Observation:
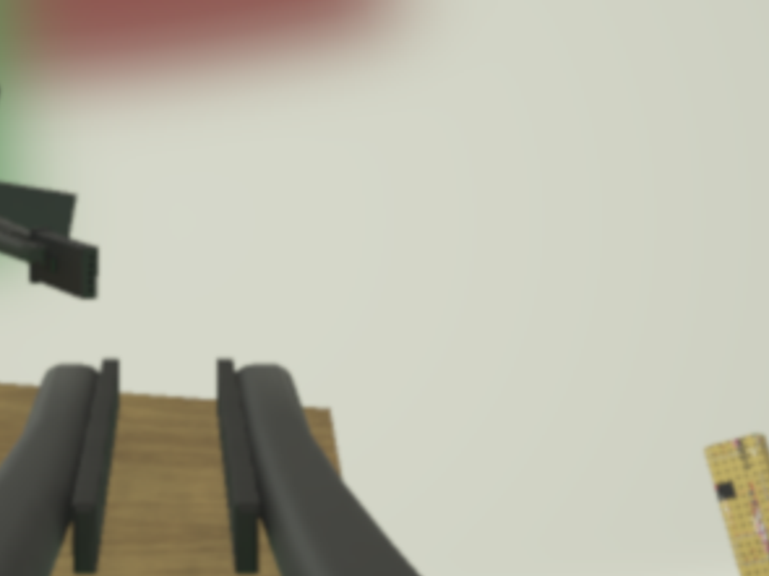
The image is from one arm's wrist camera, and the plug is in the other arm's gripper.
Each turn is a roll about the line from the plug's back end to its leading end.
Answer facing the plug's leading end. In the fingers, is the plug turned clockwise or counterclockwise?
counterclockwise
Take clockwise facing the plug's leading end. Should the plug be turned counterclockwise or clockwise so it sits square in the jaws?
clockwise
